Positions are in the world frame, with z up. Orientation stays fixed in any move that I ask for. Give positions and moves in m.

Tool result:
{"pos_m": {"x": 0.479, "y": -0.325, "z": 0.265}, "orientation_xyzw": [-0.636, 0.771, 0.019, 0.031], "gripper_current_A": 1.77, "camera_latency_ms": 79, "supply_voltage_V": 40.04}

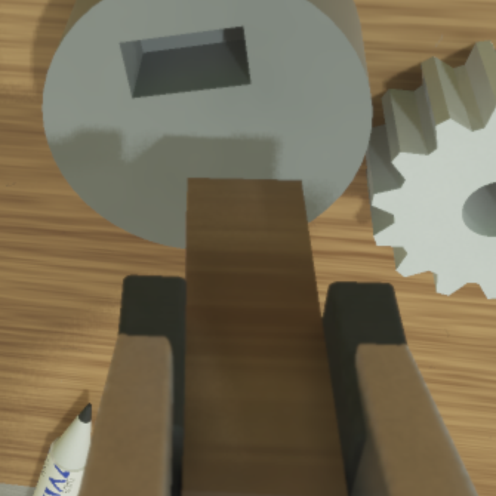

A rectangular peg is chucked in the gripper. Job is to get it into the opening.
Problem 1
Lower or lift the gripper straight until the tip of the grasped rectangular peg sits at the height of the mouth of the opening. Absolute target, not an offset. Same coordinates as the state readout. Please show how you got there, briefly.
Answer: Now at {"x": 0.479, "y": -0.325, "z": 0.265}
Move by {"x": 0.000, "y": 0.000, "z": -0.017}
x: 0.479 + 0.000 = 0.479
y: -0.325 + 0.000 = -0.325
z: 0.265 - 0.017 = 0.248
Answer: {"x": 0.479, "y": -0.325, "z": 0.248}
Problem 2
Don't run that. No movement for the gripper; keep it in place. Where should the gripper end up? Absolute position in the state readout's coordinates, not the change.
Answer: {"x": 0.479, "y": -0.325, "z": 0.265}
